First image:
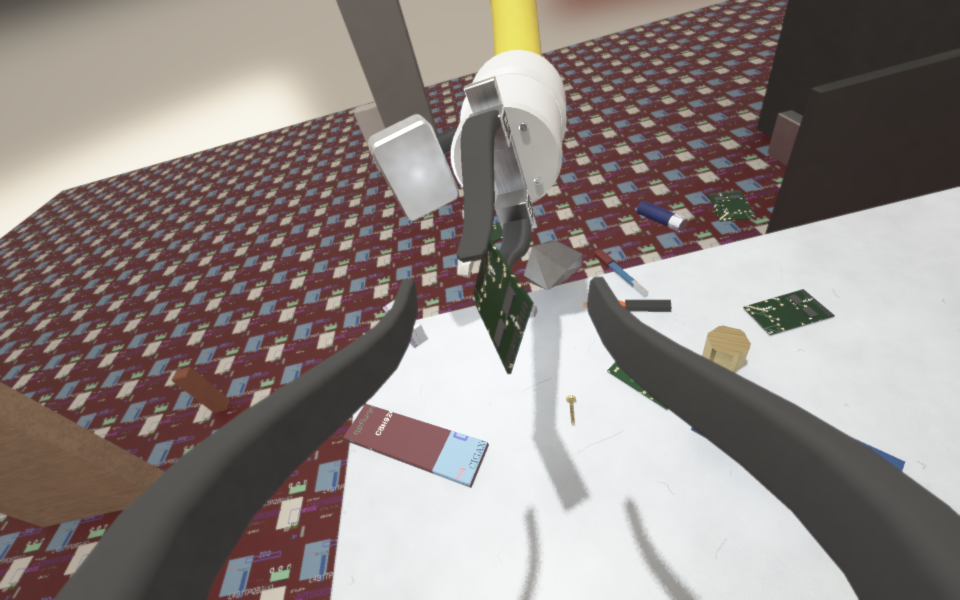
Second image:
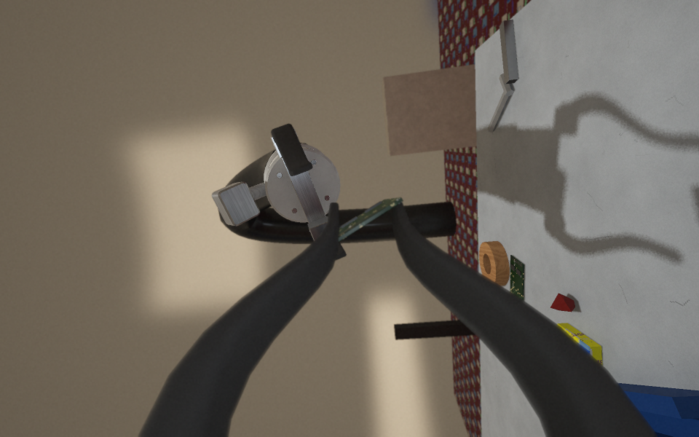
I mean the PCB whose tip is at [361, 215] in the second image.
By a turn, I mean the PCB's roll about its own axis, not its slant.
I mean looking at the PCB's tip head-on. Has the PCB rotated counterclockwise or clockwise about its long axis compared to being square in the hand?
Clockwise

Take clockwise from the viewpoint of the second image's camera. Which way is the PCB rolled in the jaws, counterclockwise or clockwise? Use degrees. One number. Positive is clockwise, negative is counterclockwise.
-32

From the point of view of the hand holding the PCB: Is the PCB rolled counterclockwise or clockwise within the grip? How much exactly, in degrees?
32° counterclockwise
